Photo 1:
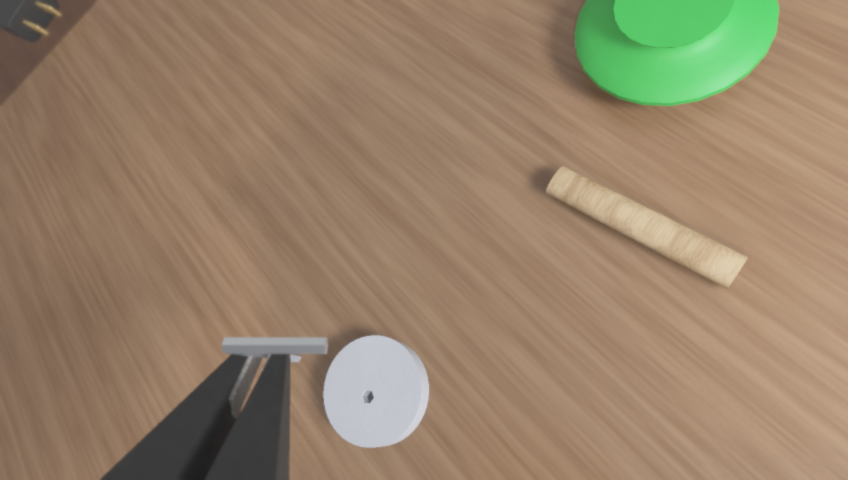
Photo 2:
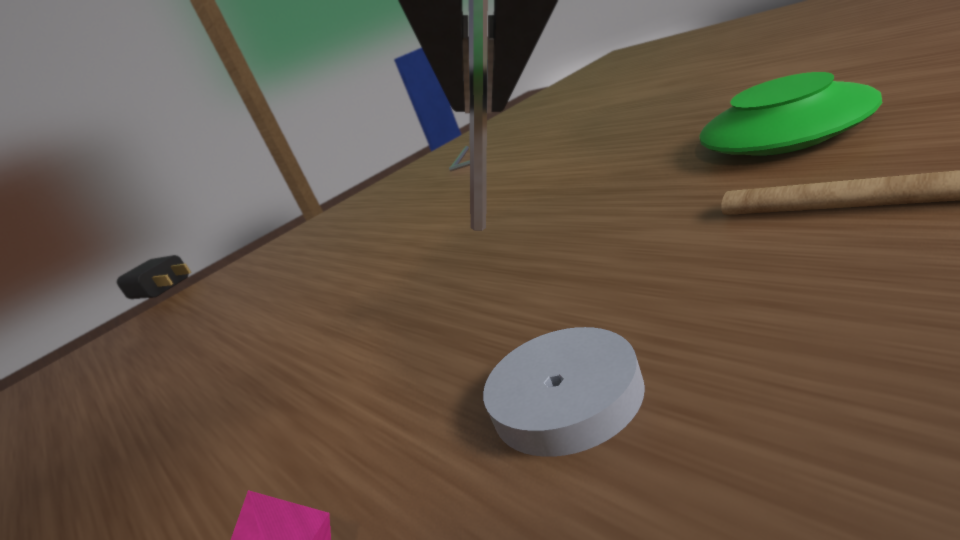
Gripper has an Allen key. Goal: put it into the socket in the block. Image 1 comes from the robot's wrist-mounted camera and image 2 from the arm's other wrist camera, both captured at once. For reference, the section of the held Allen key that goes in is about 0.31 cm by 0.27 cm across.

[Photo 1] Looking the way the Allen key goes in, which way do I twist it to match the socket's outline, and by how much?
Clockwise, 8°
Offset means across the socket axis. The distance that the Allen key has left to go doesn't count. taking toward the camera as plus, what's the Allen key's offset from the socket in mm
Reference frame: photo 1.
-5.2 mm
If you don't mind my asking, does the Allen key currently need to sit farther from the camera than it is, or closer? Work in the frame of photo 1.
closer
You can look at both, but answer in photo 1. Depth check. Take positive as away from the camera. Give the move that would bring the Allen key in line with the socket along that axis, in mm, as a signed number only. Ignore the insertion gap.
-5.2
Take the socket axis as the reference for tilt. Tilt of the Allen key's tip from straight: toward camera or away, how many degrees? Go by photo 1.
Away, 21°
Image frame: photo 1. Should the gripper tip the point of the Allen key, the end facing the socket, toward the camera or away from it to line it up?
Toward the camera
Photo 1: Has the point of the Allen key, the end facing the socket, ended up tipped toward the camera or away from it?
Away from it
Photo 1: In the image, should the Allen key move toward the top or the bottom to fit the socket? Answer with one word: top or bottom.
bottom
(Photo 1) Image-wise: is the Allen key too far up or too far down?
Too far up
